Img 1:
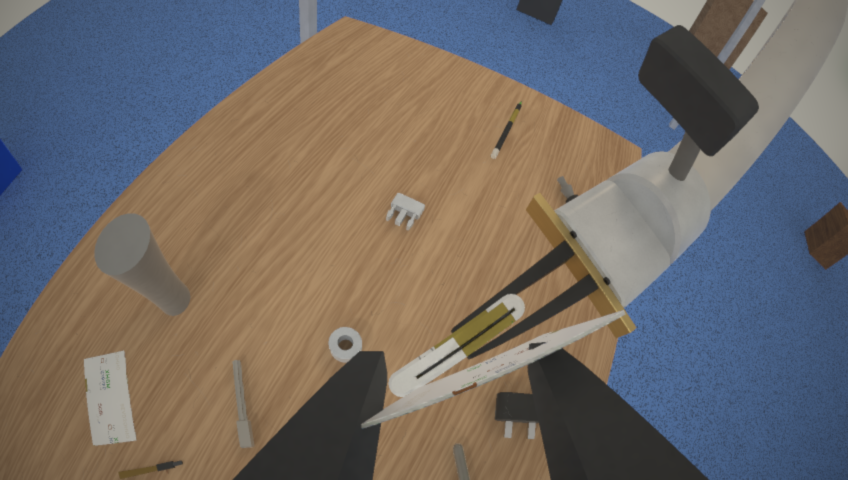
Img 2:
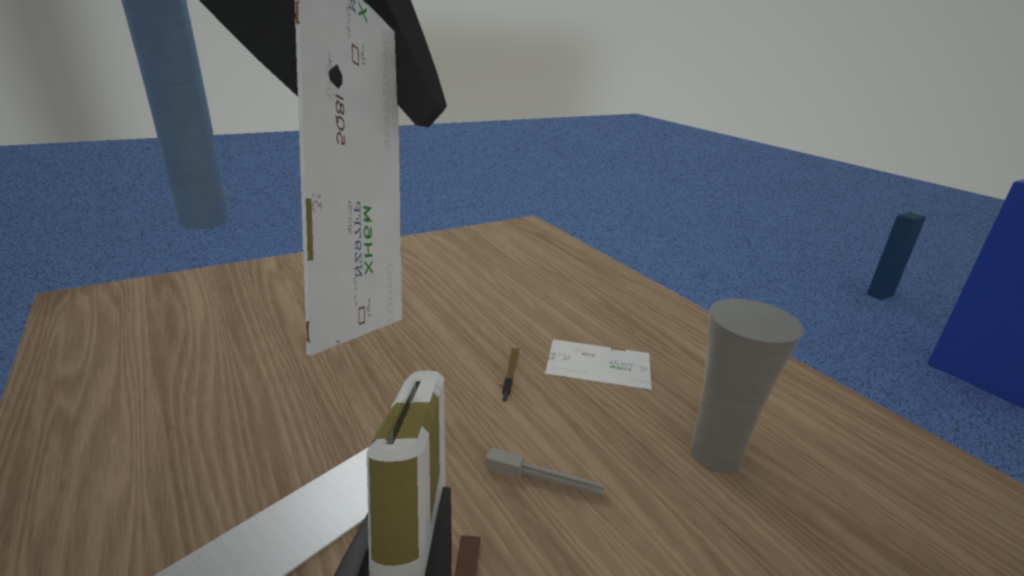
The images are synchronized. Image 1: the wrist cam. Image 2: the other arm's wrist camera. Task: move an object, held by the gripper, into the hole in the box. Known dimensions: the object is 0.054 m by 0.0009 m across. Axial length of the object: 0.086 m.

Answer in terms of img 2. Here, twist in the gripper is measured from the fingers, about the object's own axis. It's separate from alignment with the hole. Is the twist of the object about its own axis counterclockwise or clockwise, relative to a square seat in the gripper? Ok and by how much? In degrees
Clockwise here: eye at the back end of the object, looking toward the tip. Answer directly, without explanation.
Counterclockwise, 20°
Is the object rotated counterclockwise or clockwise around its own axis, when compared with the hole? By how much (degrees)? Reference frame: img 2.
Clockwise, 12°
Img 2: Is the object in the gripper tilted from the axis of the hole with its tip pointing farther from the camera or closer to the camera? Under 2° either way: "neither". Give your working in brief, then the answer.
If it were straight, the object would be seen about 80° from end-on
It's seen about 80° from end-on
Its back end leans 80 - 80 = 0°
Answer: neither
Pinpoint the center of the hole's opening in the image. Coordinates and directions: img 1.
(466, 344)
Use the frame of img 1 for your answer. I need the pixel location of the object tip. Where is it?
(482, 363)
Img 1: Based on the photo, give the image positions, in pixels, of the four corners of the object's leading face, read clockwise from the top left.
(422, 386), (540, 335), (541, 337), (423, 388)
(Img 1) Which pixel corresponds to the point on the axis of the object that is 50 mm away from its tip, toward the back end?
(486, 368)
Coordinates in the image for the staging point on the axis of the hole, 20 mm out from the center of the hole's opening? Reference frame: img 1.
(465, 343)
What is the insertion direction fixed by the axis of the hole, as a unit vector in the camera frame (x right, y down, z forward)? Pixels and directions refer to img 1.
[0.14, 0.30, 0.94]
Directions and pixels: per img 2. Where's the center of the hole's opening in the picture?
(406, 405)
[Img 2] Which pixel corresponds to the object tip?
(363, 334)
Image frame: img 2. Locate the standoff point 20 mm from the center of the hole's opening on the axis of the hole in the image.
(404, 331)
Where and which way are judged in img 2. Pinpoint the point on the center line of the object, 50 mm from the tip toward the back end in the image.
(358, 140)
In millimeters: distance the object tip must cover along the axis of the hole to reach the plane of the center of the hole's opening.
19.6 mm
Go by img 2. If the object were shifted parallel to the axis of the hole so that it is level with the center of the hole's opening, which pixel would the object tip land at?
(365, 407)
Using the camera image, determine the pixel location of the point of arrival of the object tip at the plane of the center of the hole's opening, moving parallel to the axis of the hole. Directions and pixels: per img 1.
(481, 361)
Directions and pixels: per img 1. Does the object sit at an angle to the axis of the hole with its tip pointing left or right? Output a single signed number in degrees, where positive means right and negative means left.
0
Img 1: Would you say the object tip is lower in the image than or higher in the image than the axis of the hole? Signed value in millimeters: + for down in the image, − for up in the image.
8.3
